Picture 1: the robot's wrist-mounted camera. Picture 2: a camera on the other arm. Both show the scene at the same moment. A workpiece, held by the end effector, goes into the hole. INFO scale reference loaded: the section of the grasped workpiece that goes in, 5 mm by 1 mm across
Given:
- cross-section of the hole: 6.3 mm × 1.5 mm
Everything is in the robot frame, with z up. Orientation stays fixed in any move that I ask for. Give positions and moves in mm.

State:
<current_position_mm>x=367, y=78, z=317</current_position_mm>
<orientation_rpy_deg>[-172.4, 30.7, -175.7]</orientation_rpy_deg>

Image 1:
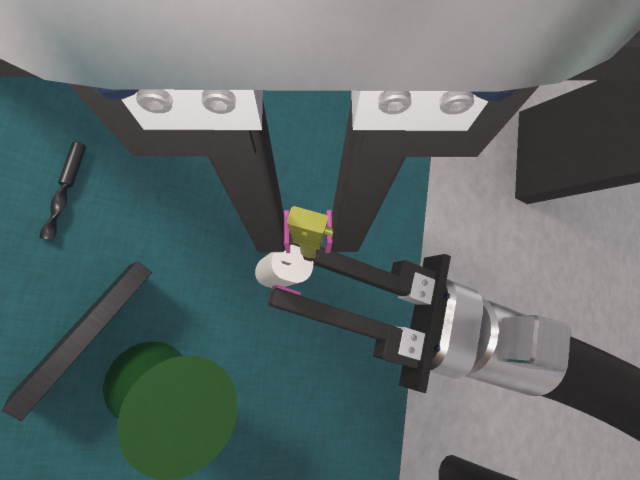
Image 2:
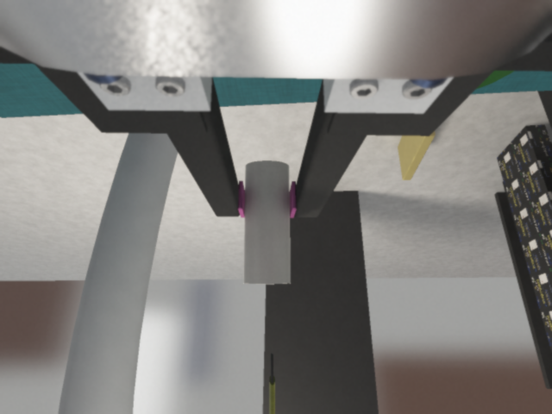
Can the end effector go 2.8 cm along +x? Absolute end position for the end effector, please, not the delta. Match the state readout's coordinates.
x=395, y=78, z=317
